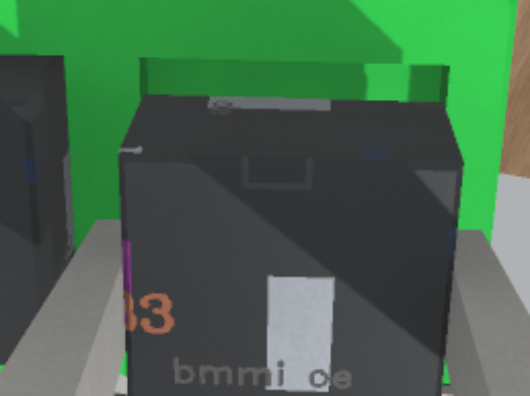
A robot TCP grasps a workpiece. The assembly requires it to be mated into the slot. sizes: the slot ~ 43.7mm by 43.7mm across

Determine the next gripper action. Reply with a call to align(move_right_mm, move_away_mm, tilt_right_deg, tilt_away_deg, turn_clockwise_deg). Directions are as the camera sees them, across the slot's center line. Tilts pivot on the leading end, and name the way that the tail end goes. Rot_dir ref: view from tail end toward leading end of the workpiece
align(0.0, -0.9, 0, 0, 0)
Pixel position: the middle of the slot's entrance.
(289, 204)
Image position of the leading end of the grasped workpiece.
(289, 232)
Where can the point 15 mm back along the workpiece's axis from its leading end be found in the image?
(287, 279)
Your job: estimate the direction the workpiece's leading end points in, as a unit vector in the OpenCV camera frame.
[0.04, -0.43, 0.90]
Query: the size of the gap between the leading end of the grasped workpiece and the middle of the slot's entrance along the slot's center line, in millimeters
8 mm
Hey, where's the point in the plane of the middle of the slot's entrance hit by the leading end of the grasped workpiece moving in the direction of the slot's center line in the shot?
(289, 210)
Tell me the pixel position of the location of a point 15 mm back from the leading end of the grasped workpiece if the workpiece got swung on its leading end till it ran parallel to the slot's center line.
(287, 279)
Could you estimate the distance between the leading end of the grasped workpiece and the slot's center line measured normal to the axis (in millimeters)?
1 mm
